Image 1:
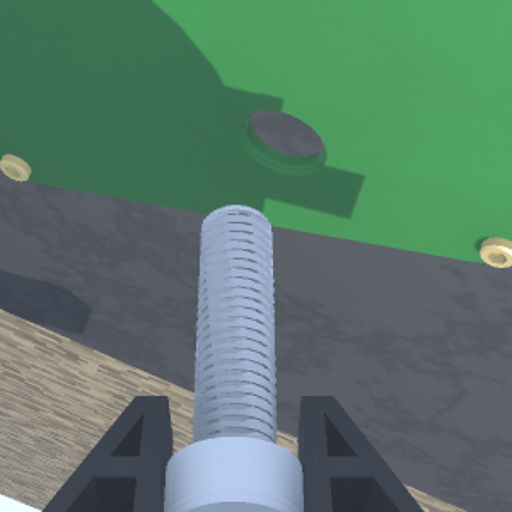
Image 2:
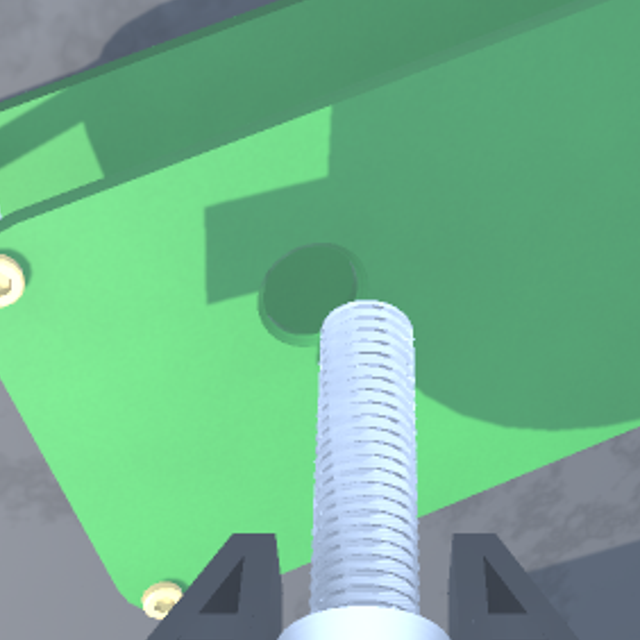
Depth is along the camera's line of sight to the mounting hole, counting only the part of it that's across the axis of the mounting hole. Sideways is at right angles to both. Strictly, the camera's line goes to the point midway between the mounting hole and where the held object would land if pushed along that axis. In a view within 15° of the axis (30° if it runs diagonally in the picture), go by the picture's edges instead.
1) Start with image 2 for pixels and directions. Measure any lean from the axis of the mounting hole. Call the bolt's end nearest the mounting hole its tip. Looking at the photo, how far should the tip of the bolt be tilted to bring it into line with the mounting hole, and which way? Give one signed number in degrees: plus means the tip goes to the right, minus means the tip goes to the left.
-23°

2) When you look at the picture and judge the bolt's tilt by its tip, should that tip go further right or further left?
The tip should go further left.

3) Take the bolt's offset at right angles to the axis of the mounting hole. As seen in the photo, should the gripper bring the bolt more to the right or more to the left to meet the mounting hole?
It should bring it more to the left.

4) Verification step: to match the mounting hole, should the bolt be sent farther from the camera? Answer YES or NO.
YES

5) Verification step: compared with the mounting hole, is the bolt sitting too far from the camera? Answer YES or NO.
NO

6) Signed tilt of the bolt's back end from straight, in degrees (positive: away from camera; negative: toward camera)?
+4°
